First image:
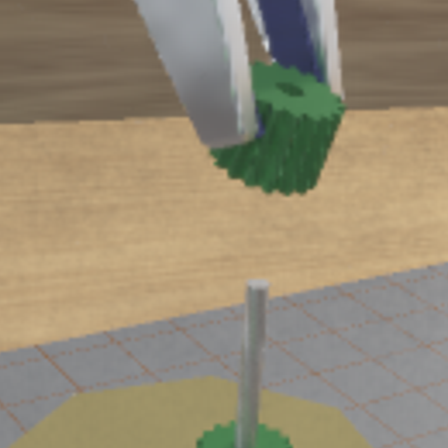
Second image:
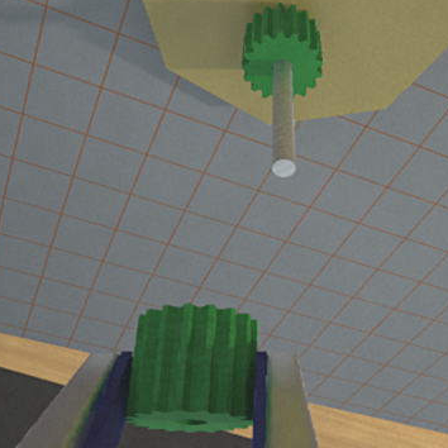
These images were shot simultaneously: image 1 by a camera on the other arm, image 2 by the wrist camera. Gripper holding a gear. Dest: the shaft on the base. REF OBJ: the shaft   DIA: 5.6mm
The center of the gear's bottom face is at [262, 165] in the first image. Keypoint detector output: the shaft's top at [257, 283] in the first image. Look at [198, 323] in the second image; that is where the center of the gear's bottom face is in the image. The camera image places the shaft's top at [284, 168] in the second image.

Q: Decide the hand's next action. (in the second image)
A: Swing the gear's rear end 16° closer to the camera, pivoting on its leading end. Move the gear 16.7 mm right and 10.8 mm closer to the camera. Then push it straight on.
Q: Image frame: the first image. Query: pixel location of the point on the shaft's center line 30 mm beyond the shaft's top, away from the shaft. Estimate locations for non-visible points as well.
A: [267, 162]
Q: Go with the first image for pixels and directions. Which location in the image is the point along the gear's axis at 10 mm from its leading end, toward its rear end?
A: [277, 124]
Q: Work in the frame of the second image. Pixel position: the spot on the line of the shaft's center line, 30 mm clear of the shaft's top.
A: [285, 269]
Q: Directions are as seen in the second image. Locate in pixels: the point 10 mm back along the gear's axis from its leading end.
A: [194, 375]
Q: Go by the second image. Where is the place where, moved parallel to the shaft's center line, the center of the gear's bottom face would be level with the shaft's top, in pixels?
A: [213, 197]
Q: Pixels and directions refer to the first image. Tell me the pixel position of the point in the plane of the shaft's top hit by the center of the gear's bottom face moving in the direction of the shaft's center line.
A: [250, 319]
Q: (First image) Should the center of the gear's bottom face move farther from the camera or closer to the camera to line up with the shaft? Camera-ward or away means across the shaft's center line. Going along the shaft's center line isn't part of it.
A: Farther
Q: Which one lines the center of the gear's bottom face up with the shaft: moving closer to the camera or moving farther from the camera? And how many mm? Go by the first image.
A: 19.9 mm farther
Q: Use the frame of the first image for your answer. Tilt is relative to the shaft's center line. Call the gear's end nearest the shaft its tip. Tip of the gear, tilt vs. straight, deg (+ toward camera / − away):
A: -9°
